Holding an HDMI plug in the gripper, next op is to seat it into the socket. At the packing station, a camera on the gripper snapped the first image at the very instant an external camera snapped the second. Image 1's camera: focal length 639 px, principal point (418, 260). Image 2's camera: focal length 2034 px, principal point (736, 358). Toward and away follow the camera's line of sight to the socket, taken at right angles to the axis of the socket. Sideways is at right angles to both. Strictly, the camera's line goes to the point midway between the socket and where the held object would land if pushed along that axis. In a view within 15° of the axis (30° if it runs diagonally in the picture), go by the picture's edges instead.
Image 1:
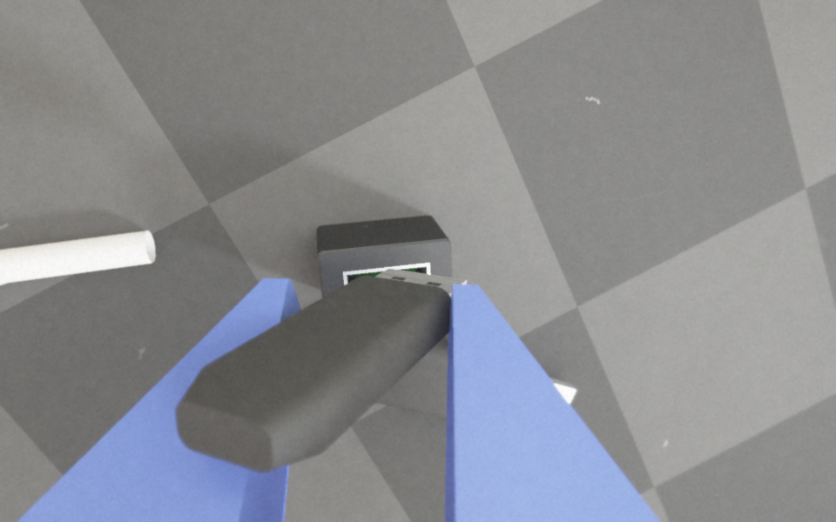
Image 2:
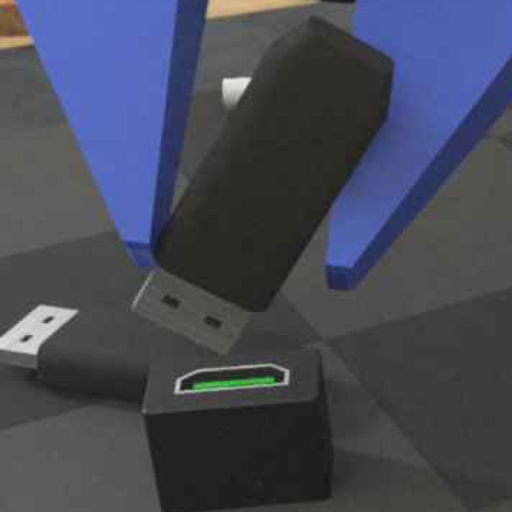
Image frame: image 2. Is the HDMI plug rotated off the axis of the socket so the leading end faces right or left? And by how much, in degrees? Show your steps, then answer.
Leading end at (180, 326)
30 mm back along its center line: (282, 159)
If it were straight, that would be at (146, 126)
The difference has a component of 129.1 px right
At about 7.86 px/mm, that's 129.1 / 7.86 = 16.4 mm
Its tail end leans asin(16.4 / 30) = 33° that way, so its leading end points left
=> left, 33°

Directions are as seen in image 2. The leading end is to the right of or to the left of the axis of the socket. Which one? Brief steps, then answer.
Leading end at (180, 326), socket at (233, 378)
Gap along the axis ≈ 10.5 mm
Pushed straight in, it lands at (192, 391)
Its miss has a component of 42.7 px left
Scale that way ≈ 7.33 px/mm
Offset = 42.7 / 7.33 = 5.8 mm
=> left

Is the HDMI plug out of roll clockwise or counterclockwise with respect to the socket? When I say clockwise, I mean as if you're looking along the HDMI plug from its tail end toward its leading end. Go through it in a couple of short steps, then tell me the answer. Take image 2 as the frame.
Across its leading end, its midline runs from (133, 303) to (227, 348)
Matched to the socket, that would run from (132, 305) to (227, 347)
So it's rolled about 3° clockwise
=> clockwise

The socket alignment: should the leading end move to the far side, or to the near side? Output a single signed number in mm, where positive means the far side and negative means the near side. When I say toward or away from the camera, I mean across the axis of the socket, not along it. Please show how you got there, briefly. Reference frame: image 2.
Image 2: leading end at (180, 326), socket at (233, 378)
Image 1: leading end at (427, 286), socket at (388, 283)
Let g be the gap along the axis, d the offset away from image 2's camera, and s the offset to the right in image 2
s ≈ -5.8 mm
In image 2 it looks 8.1 mm out along the axis: 0.87 g + 0.5 d + 0.01 s = 8.1
In image 1 it looks 2.5 mm out along the axis: 0.37 g + 0.93 d - 0.07 s = 2.5
Solving: g = 10.5 mm, d = -1.9 mm
=> 1.9
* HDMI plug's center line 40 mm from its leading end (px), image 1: (278, 395)
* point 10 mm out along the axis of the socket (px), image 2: (223, 316)
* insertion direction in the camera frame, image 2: [0.01, 0.86, 0.51]
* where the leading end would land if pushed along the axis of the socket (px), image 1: (416, 265)
